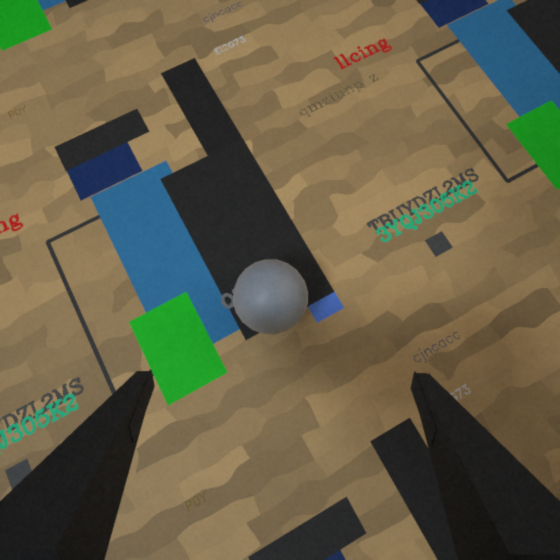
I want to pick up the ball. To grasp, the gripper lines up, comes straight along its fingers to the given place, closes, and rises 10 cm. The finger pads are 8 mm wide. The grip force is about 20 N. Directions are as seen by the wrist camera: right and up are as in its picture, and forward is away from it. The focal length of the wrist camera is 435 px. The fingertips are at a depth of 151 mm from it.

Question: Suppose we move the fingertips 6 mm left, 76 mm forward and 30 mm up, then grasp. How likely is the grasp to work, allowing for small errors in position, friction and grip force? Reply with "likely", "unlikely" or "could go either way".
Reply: could go either way
